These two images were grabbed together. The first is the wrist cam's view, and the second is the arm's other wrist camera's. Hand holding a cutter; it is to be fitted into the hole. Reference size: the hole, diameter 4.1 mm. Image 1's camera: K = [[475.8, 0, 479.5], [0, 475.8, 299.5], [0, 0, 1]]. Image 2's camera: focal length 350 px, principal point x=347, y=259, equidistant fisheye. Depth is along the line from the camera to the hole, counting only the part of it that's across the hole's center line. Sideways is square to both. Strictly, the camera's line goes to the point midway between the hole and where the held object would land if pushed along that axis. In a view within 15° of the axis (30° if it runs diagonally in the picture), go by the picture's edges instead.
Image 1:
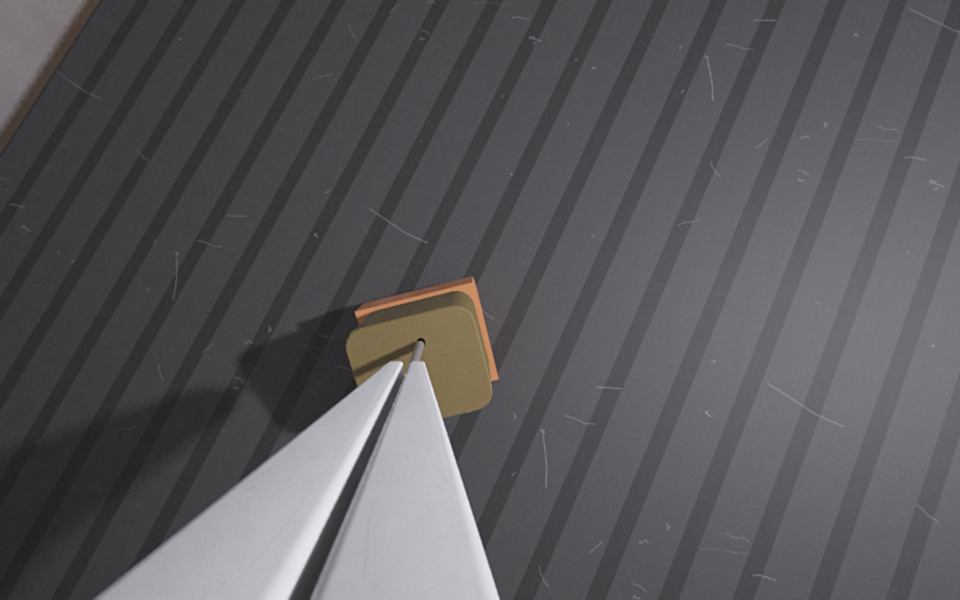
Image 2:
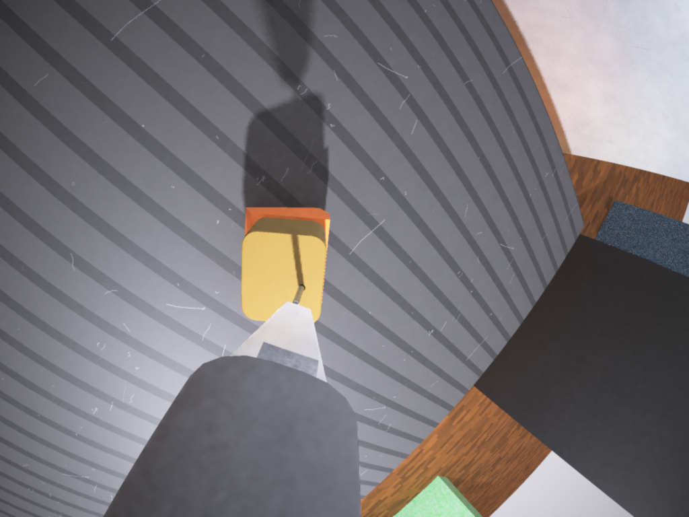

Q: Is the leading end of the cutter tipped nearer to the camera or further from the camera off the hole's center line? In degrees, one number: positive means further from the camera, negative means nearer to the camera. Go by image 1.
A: -5

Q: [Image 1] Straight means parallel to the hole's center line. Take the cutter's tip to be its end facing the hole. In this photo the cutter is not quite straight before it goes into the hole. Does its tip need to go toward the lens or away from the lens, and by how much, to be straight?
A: Away from the lens, 5°
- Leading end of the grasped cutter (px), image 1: x=419, y=344
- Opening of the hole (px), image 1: x=420, y=342
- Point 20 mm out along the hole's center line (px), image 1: x=415, y=356
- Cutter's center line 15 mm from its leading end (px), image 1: x=415, y=357
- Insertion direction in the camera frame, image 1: [-0.02, -0.19, 0.98]
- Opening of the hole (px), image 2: x=301, y=287
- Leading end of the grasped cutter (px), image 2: x=301, y=288
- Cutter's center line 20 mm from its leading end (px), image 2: x=296, y=300
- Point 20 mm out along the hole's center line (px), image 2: x=300, y=301
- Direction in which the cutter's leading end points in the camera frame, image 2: [0.00, -0.28, 0.96]
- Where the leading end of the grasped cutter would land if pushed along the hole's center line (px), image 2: x=301, y=287
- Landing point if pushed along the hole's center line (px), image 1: x=420, y=343

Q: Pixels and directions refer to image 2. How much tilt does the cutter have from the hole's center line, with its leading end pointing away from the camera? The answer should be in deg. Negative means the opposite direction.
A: +2

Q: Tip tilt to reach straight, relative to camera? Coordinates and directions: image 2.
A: 2° toward the camera.
